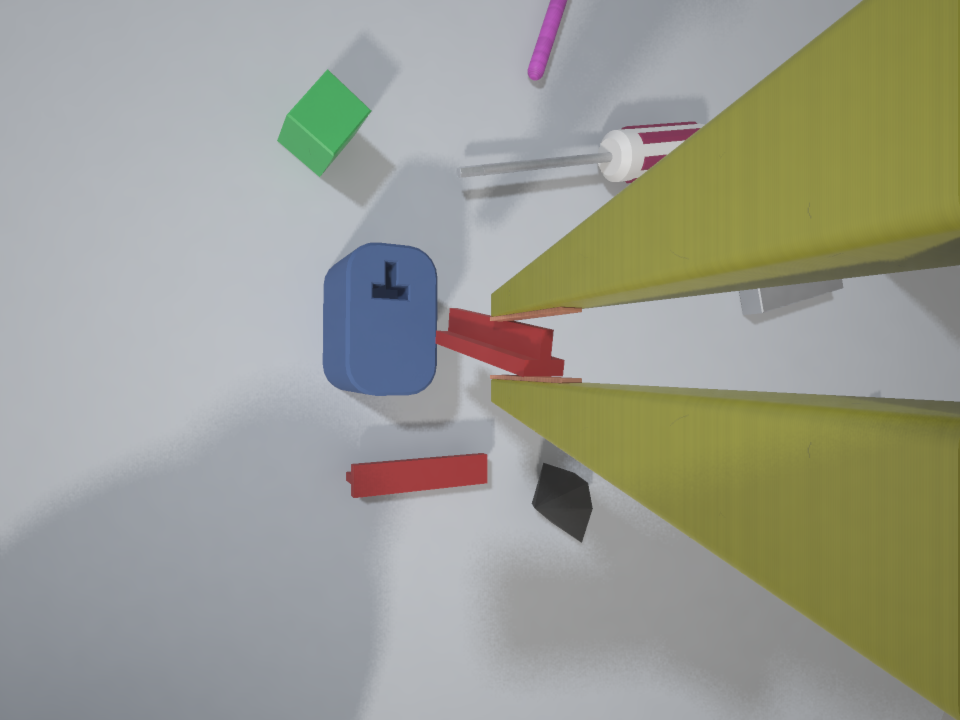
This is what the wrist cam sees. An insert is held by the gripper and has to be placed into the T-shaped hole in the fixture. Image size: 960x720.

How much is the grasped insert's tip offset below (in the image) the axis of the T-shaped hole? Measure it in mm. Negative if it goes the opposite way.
+18.6
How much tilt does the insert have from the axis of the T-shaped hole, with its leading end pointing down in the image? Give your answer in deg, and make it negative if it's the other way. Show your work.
Leading end at (452, 325)
50 mm back along its center line: (542, 352)
If it were straight, that would be at (540, 312)
The difference has a component of 38.5 px down in the image
At about 4.27 px/mm, that's 38.5 / 4.27 = 9.0 mm
Its back end leans asin(9.0 / 50) = 10° that way, so its leading end points up in the image
Answer: -10
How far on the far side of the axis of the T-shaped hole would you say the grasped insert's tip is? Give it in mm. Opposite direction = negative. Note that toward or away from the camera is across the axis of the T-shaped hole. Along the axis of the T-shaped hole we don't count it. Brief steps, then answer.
Leading end at (452, 325), T-shaped hole at (391, 280)
Gap along the axis ≈ 8.1 mm
Pushed straight in, it lands at (442, 327)
Its miss has a component of 36.8 px away from the camera
Scale that way ≈ 2.95 px/mm
Offset = 36.8 / 2.95 = 12.5 mm
Answer: +12.5
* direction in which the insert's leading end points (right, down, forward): [-0.46, -0.18, 0.87]
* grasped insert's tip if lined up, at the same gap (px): (399, 276)
